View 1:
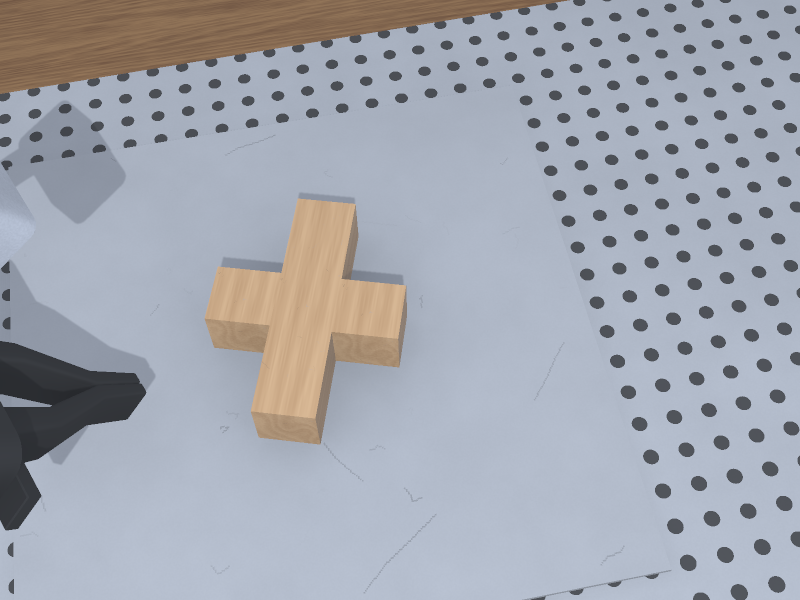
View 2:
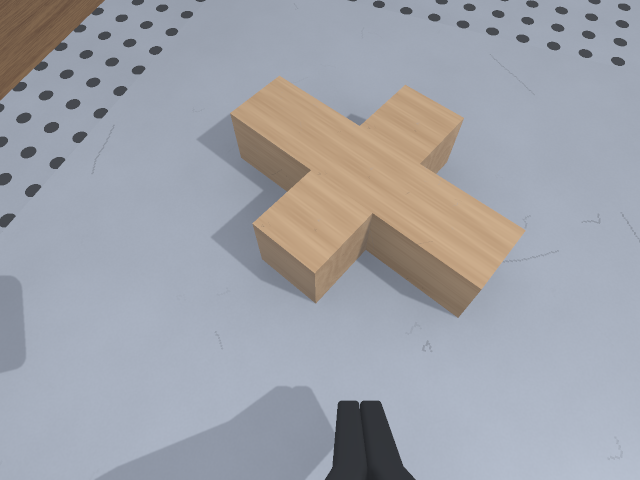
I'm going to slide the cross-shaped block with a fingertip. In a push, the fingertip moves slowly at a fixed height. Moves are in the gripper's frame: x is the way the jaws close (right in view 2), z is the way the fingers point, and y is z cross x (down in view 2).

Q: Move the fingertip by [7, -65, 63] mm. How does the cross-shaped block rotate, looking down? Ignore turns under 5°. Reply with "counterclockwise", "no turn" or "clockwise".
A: no turn

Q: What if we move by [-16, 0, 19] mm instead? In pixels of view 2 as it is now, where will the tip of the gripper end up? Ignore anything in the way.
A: [301, 387]

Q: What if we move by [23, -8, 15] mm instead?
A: [430, 372]

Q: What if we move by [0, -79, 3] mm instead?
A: [364, 126]

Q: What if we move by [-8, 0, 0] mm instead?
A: [330, 429]
